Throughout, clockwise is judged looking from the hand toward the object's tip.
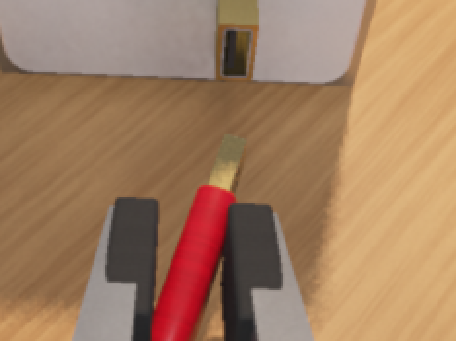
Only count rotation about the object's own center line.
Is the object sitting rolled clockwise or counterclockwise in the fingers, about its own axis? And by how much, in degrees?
2° counterclockwise
